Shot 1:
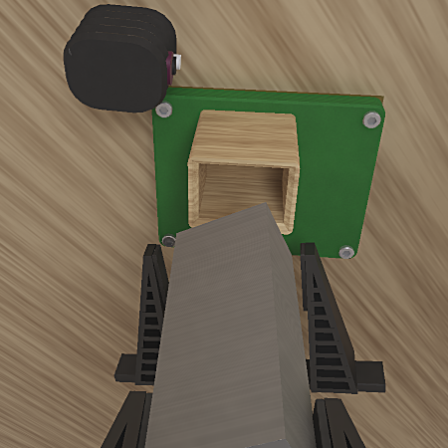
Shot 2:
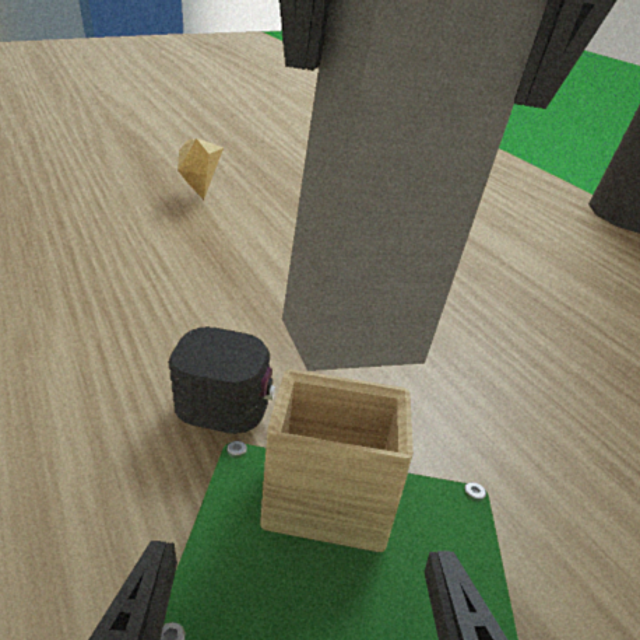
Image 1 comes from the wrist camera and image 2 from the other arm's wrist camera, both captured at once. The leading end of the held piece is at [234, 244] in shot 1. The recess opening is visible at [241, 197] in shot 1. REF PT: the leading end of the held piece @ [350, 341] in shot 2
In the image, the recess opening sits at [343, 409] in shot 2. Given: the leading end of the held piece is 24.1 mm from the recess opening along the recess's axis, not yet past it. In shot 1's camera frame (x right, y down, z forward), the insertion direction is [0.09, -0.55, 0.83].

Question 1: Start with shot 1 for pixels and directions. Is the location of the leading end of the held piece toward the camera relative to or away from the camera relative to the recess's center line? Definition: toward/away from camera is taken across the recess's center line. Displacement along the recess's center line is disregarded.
away
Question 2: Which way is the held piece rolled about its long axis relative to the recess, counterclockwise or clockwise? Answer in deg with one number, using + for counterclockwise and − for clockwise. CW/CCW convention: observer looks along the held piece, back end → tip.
25.3
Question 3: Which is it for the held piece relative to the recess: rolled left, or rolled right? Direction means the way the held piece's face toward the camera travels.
left
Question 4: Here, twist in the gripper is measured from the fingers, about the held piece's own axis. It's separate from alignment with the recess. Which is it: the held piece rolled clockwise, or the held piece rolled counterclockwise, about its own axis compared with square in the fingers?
counterclockwise
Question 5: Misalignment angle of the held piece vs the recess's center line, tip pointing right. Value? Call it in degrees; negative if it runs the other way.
-3.1
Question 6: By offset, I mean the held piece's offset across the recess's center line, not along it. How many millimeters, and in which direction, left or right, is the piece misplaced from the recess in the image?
1 mm, left
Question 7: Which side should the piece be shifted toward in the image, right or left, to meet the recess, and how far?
Right, 1 mm
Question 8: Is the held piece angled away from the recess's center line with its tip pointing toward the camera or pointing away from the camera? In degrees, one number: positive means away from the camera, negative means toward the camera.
0.0
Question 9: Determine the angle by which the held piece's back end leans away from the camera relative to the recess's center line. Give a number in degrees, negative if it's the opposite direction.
0.0
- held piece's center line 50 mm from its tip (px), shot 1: [234, 371]
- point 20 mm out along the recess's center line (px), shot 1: [239, 231]
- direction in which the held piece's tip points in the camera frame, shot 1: [0.03, -0.55, 0.83]
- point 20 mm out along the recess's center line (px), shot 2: [353, 350]
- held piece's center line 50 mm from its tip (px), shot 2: [400, 134]
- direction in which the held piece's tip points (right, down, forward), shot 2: [-0.13, 0.82, 0.56]
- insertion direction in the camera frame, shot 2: [-0.07, 0.83, 0.55]
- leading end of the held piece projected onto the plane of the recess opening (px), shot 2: [338, 413]
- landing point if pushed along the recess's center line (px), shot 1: [238, 202]
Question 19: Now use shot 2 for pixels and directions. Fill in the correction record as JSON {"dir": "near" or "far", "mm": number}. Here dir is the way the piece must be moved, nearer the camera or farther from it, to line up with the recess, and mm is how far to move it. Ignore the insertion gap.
{"dir": "far", "mm": 2}
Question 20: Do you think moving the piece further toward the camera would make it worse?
Yes
